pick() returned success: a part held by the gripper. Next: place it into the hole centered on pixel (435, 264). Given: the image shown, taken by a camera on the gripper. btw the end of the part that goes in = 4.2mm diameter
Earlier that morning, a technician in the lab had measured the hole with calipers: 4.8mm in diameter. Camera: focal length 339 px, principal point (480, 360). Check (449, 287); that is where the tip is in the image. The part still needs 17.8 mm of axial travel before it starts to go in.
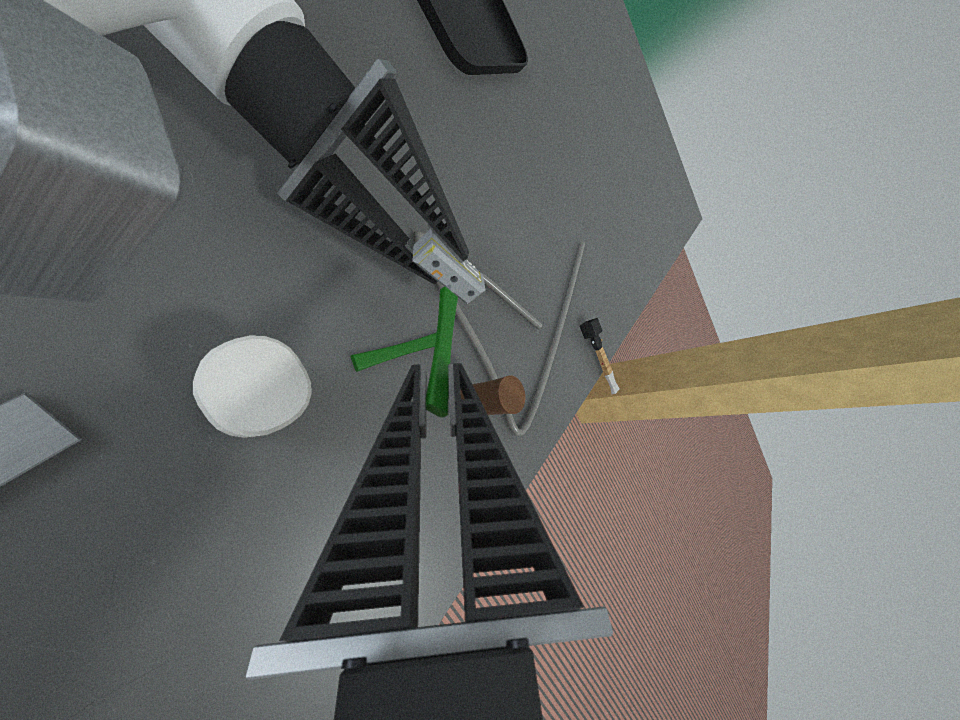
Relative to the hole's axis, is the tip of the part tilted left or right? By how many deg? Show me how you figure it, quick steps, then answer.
Tip at (449, 287)
50 mm back along its center line: (442, 355)
If it were straight, that would be at (453, 355)
The difference has a component of 11.2 px left
At about 2.22 px/mm, that's 11.2 / 2.22 = 5.0 mm
Its rear end leans asin(5.0 / 50) = 6° that way, so its tip points right
So: right, 6°
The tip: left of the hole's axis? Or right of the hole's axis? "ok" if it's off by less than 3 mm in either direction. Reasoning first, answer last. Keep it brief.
Tip at (449, 287), hole at (435, 264)
Gap along the axis ≈ 17.8 mm
Pushed straight in, it lands at (448, 268)
Its miss has a component of 13.0 px right
Scale that way ≈ 1.74 px/mm
Offset = 13.0 / 1.74 = 7.5 mm
So: right
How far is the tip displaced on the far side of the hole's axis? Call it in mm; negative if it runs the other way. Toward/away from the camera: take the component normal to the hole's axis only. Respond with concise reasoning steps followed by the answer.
Tip at (449, 287), hole at (435, 264)
Gap along the axis ≈ 17.8 mm
Pushed straight in, it lands at (448, 268)
Its miss has a component of 4.2 px away from the camera
Scale that way ≈ 1.49 px/mm
Offset = 4.2 / 1.49 = 2.8 mm
So: 2.8
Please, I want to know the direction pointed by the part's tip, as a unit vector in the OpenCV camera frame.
[0.01, -0.75, 0.66]
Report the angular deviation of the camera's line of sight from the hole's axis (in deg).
33°
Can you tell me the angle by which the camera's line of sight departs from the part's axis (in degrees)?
37°
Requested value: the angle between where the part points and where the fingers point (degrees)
6°
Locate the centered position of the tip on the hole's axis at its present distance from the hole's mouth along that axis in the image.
(435, 282)
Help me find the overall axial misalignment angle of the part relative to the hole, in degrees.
6°
